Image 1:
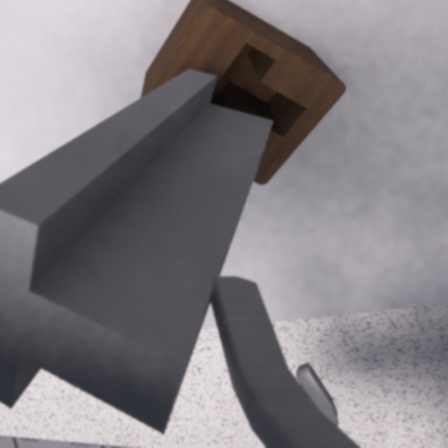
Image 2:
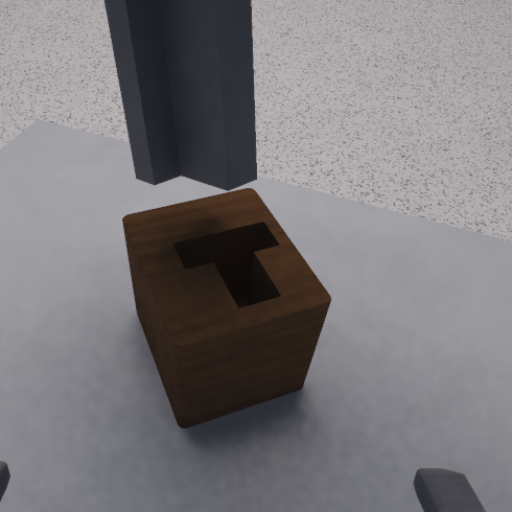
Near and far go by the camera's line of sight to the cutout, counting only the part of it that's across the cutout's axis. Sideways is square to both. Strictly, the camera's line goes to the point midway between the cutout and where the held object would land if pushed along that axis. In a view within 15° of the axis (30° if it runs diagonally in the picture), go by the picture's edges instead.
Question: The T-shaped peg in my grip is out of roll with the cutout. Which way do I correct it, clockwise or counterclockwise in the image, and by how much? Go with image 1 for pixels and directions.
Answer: Clockwise, by 20°.
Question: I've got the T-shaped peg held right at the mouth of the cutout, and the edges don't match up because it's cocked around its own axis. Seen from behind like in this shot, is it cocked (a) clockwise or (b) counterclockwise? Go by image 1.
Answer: b
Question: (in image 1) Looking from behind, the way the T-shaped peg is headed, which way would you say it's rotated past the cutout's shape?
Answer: Counterclockwise.
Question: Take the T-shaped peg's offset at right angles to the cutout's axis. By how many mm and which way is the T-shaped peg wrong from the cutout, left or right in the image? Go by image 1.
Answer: 16.8 mm left
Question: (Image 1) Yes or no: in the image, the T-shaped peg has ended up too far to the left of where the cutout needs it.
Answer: Yes
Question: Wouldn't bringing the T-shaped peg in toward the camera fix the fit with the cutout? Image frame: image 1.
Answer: No
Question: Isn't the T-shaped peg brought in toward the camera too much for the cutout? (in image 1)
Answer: Yes
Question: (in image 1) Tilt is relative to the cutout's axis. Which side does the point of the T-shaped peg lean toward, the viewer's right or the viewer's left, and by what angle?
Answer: The viewer's right, 11°
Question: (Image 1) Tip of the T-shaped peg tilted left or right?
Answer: Right
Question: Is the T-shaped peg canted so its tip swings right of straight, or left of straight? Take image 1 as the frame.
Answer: Right
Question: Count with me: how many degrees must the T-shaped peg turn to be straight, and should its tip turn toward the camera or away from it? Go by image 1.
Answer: 13 degrees, toward the camera.
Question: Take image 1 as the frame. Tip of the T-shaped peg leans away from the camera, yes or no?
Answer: Yes
